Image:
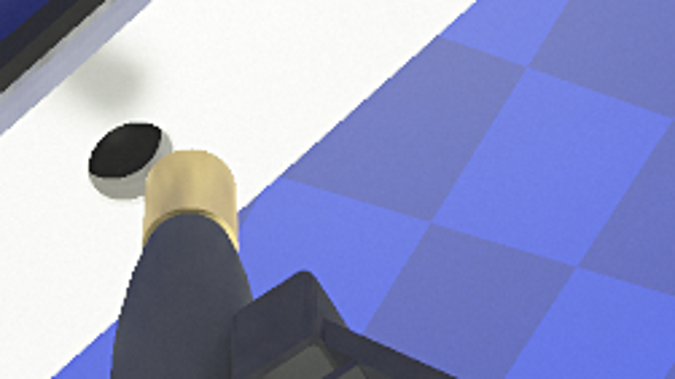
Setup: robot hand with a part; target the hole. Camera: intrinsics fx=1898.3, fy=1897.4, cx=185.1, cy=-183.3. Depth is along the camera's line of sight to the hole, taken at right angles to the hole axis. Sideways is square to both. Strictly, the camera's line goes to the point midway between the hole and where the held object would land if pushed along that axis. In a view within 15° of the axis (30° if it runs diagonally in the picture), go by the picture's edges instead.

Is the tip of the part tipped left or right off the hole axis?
right
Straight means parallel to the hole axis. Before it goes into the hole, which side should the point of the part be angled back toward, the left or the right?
It should be angled back toward the left.
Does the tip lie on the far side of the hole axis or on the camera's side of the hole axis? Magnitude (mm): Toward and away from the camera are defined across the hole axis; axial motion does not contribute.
camera's side, 3.3 mm
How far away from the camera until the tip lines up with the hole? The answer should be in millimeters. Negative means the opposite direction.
+3.3
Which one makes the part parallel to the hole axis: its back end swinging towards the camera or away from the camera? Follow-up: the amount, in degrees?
away, 13 degrees
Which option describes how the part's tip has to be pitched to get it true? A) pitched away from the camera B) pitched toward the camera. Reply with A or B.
B
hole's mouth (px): (132, 163)
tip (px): (190, 187)
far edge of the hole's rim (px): (150, 194)
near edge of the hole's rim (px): (113, 131)
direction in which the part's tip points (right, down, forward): [0.01, -0.30, 0.95]
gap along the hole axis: 13.1 mm
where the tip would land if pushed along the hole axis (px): (152, 123)
